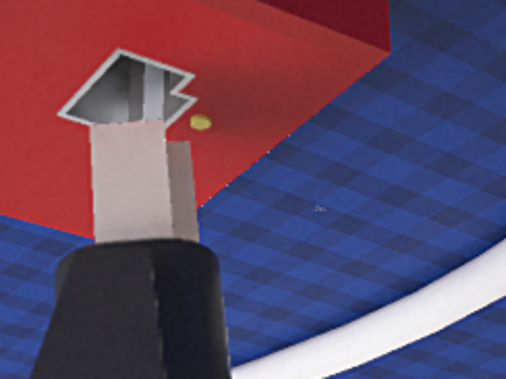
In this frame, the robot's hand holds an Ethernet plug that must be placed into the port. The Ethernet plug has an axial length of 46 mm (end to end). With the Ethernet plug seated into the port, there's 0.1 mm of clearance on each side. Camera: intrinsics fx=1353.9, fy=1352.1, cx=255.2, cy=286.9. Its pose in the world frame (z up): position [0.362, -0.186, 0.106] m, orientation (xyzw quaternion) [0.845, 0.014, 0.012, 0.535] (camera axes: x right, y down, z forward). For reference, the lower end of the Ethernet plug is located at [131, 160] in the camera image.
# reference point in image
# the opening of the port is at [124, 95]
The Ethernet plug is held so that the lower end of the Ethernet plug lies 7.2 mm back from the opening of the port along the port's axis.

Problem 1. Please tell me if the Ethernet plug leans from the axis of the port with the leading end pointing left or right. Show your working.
Leading end at [131, 160]
10 mm back along its center line: [137, 247]
If it were straight, that would be at [128, 256]
The difference has a component of 8.9 px right
At about 11.19 px/mm, that's 8.9 / 11.19 = 0.8 mm
Its tail end leans asin(0.8 / 10) = 5° that way, so its leading end points left
So: Left
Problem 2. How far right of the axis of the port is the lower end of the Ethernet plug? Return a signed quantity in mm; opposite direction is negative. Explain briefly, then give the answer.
Leading end at [131, 160], port at [124, 95]
Gap along the axis ≈ 7.2 mm
Pushed straight in, it lands at [134, 95]
Its miss has a component of 10.0 px right
Scale that way ≈ 10.52 px/mm
Offset = 10.0 / 10.52 = 1.0 mm
So: 1.0
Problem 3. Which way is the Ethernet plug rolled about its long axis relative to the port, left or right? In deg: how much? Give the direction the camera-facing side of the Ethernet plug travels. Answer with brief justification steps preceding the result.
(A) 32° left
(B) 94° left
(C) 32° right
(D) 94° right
Across its leading end, its midline runs from [84, 164] to [178, 156]
Matched to the port, that would run from [89, 147] to [173, 173]
So it's rolled about 32° left
So: A
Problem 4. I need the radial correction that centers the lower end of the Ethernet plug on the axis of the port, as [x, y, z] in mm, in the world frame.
[-0.9, 0.0, 0.0]
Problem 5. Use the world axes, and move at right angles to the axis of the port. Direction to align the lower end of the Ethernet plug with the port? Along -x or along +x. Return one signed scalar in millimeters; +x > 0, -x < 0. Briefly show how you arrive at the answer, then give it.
Move right ≈ -0.9 mm, along [1.00, -0.07, 0.00]
Move farther from the camera ≈ 0.1 mm, along [-0.07, -1.00, 0.00]
x: -0.9 × 1.0 + 0.1 × -0.07 = -0.9 mm
So: -0.9
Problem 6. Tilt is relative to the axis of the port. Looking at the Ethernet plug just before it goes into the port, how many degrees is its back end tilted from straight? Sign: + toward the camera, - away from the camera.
+9°
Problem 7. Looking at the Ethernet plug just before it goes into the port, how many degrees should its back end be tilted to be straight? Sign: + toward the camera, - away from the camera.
-9°
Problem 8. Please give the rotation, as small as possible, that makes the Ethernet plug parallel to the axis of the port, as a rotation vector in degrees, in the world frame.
[8, -5, 0]
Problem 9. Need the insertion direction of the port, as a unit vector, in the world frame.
[0.00, 0.00, -1.00]
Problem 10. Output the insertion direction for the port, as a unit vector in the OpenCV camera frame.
[-0.01, -0.90, 0.43]
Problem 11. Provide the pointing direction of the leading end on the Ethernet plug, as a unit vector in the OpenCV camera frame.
[-0.10, -0.83, 0.55]
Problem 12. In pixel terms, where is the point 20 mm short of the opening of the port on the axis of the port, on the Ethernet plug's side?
[116, 284]
